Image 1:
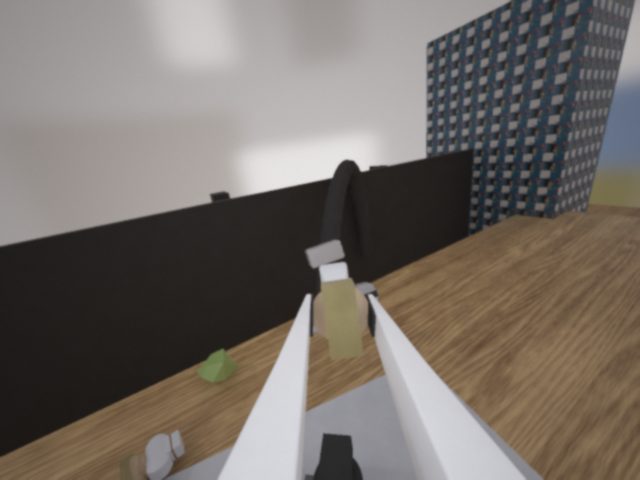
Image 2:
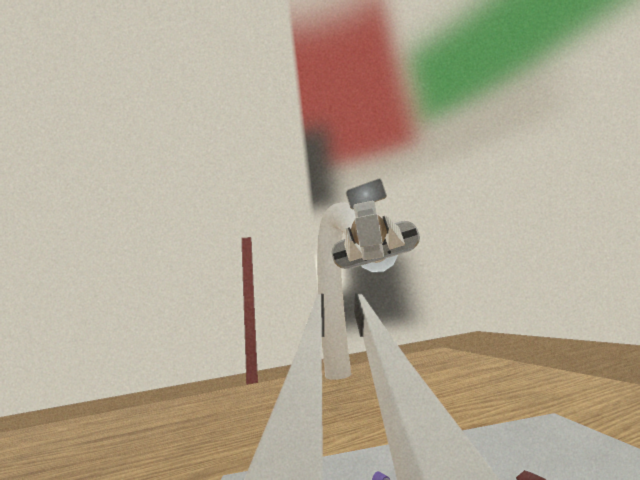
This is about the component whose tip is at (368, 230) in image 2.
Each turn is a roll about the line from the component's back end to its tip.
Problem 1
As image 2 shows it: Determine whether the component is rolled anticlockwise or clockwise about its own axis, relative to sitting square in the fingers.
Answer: clockwise

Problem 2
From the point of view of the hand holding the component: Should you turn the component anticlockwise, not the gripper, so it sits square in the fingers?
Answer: no
